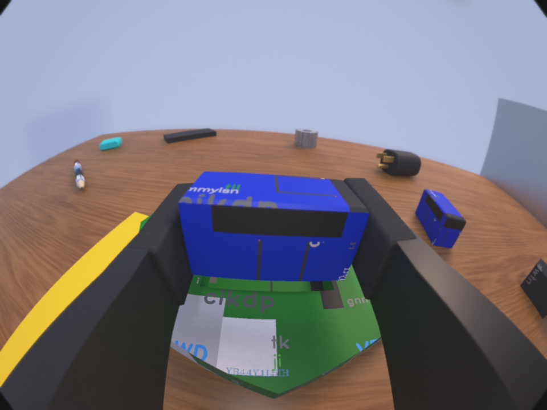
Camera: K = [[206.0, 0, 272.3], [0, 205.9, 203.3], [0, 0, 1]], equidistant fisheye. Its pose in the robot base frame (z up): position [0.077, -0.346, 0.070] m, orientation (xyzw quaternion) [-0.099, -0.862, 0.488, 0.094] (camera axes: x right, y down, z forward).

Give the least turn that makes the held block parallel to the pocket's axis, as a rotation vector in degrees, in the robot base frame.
[-3, 1, 0]
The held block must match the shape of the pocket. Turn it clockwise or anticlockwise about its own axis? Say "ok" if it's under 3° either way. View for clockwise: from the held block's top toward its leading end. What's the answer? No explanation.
ok
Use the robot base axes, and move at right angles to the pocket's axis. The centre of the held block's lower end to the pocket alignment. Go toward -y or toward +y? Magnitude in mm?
-y, 6.2 mm
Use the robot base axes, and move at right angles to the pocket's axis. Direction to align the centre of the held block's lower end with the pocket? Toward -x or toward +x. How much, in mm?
-x, 1.6 mm
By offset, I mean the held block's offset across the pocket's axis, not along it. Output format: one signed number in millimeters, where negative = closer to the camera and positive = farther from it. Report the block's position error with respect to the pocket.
-6.4
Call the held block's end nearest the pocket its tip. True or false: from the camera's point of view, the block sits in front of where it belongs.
True
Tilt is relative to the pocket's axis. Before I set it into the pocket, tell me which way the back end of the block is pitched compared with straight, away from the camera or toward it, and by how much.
Away from the camera by 3°
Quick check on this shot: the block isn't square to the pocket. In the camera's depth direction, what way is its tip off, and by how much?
Toward the camera, 3°
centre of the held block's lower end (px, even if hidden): [269, 259]
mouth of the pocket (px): [267, 266]
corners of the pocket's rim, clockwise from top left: [212, 243], [322, 247], [334, 290], [199, 286]
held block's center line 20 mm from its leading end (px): [274, 198]
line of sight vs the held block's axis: 47°
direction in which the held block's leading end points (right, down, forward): [-0.08, 0.89, 0.46]
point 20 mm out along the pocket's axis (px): [271, 220]
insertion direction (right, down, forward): [-0.07, 0.86, 0.51]
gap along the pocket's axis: 10.6 mm
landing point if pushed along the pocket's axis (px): [267, 280]
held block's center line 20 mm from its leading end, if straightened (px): [274, 200]
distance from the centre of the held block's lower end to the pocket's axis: 6.4 mm
